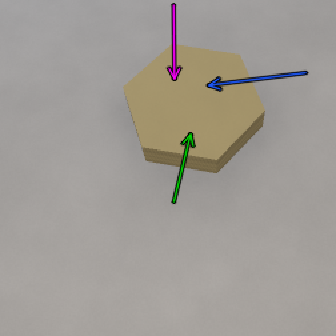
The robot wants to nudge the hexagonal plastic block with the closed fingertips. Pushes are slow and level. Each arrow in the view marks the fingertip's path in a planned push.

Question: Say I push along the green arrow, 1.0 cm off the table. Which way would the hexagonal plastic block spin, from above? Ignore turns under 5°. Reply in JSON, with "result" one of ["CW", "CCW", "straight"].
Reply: {"result": "straight"}
